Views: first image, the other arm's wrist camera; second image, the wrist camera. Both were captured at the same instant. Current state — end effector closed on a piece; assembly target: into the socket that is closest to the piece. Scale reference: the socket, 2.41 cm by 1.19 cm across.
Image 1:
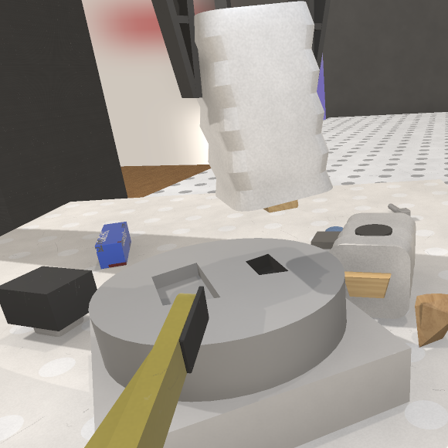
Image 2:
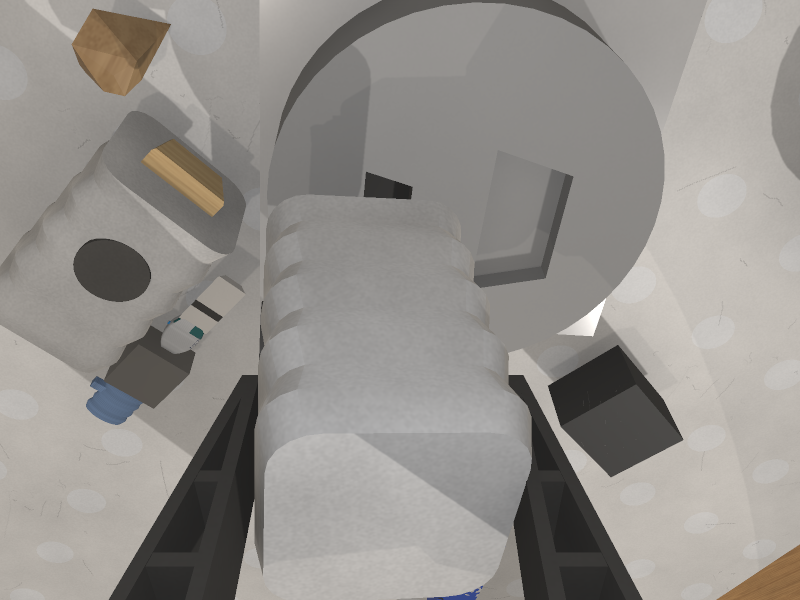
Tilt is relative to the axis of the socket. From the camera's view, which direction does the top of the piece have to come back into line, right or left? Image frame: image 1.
Right
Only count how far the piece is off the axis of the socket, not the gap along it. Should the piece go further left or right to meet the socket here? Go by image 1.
left
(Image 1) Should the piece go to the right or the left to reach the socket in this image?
The left
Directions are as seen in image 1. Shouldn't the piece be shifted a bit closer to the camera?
Yes
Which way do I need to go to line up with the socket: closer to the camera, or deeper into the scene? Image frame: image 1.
Closer to the camera.
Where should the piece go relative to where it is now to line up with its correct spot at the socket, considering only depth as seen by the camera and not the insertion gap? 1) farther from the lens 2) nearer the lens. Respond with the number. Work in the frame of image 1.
2
